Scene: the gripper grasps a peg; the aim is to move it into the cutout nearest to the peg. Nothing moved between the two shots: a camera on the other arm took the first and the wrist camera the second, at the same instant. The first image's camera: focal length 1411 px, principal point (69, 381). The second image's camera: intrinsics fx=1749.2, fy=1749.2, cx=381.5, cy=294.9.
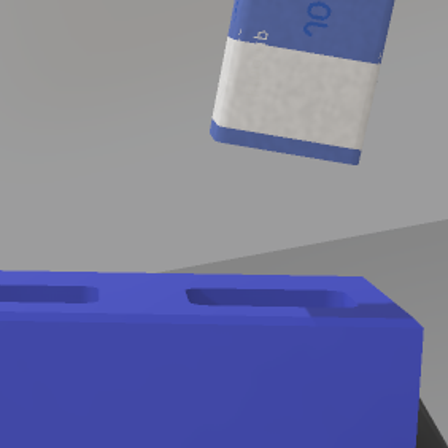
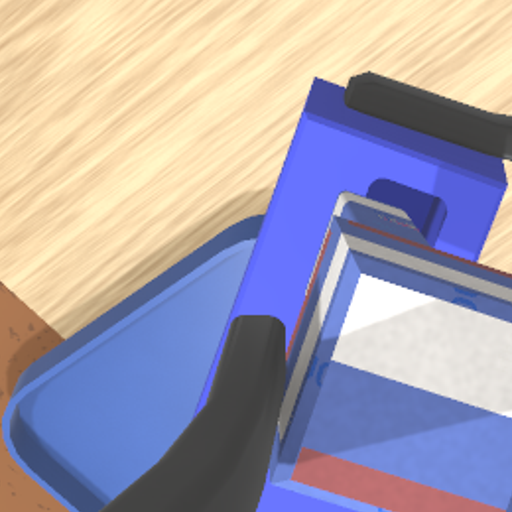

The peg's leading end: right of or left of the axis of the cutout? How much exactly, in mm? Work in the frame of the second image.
3.9 mm left
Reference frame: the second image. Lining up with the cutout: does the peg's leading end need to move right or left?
right
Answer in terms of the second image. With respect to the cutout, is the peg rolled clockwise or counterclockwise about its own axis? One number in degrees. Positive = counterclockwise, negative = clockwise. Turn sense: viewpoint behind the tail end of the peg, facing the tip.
1
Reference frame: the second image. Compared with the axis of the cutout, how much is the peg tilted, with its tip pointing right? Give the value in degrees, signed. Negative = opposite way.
-6
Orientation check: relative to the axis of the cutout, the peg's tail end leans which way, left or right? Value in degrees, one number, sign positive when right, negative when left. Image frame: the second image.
6
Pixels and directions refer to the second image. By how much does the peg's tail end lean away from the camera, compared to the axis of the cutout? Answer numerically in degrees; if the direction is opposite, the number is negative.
-7
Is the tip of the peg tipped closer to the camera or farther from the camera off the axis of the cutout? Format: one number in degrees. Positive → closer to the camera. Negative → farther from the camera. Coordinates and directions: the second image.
-7
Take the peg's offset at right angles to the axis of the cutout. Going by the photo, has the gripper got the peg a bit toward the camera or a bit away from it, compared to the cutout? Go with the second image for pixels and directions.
A bit toward the camera, 2.2 mm.
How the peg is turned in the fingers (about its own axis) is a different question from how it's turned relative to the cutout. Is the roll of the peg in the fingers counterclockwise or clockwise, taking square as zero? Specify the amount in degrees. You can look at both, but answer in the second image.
18° clockwise
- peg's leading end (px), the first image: (282, 148)
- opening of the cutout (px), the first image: (269, 297)
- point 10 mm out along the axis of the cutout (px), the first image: (274, 181)
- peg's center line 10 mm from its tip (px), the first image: (306, 32)
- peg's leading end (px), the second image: (355, 254)
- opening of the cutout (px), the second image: (391, 244)
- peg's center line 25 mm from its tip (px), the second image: (375, 297)
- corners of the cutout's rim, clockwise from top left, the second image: (373, 173), (451, 202), (408, 312), (331, 285)
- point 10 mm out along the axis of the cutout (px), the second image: (390, 269)
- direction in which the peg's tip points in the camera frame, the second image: [-0.09, -0.19, 0.98]
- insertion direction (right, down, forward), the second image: [0.02, -0.30, 0.95]
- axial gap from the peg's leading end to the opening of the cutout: 12.5 mm
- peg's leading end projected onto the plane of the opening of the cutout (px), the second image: (358, 223)
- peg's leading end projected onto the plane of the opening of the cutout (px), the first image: (275, 290)
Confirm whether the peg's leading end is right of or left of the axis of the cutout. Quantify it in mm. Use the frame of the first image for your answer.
0.5 mm right
